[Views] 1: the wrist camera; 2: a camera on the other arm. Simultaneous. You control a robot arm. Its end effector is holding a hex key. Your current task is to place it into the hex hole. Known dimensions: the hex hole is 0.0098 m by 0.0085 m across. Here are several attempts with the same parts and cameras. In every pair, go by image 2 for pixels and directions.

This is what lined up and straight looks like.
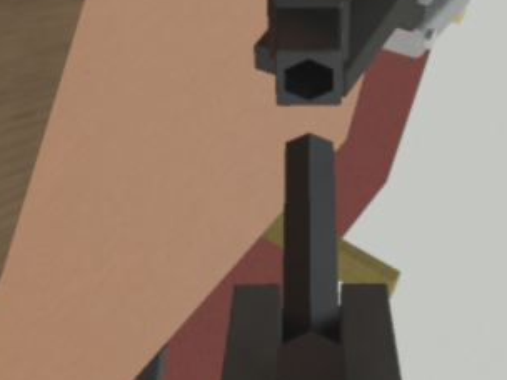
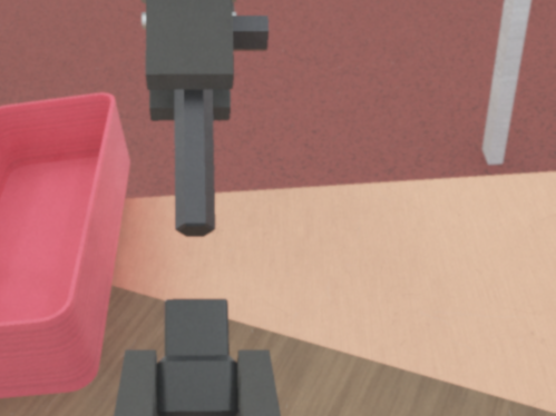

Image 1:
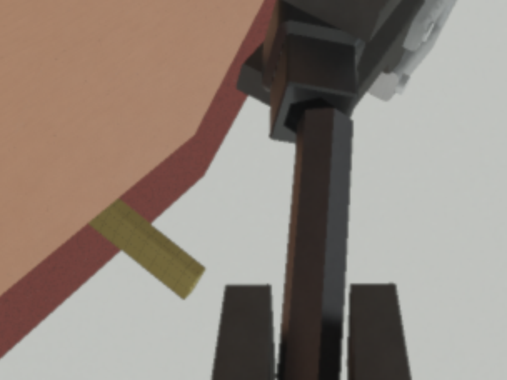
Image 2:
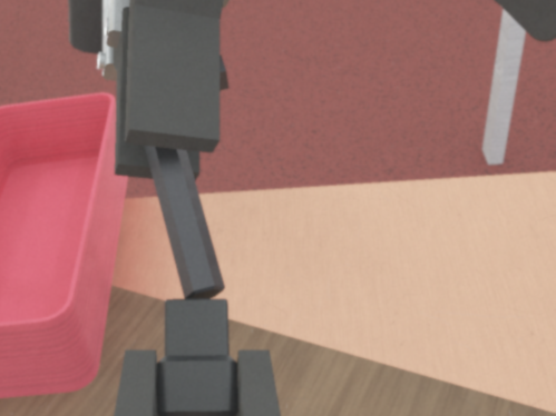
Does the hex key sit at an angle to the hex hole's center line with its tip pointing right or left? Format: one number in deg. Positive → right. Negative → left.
13.7

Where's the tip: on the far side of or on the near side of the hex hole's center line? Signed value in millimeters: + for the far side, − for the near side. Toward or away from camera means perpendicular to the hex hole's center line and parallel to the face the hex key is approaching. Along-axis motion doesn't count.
-1.5

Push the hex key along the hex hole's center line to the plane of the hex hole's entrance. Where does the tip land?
[205, 303]

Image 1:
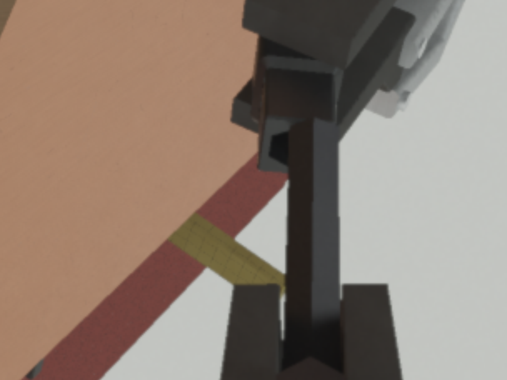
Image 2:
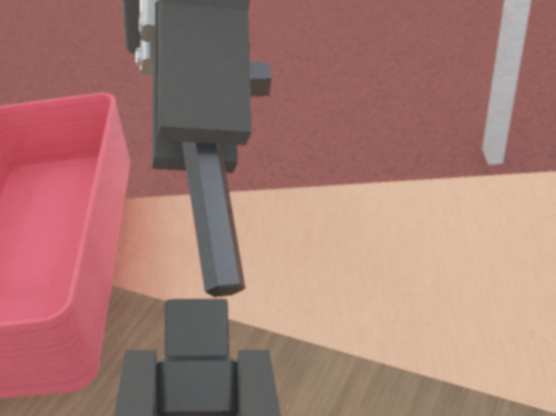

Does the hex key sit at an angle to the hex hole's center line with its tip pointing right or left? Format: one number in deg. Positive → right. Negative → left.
7.3

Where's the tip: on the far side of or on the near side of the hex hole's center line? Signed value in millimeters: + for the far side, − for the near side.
-1.9

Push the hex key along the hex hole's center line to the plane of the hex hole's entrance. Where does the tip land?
[225, 302]

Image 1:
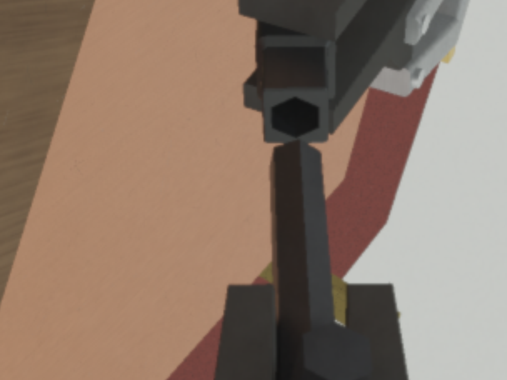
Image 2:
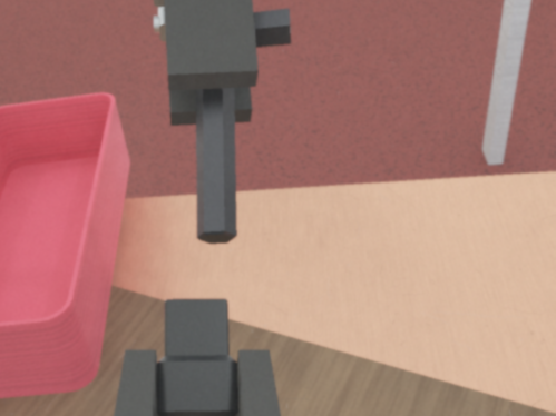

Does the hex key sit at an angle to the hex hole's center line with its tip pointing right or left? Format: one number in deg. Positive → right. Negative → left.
-0.6

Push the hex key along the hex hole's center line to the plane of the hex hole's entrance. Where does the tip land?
[218, 305]
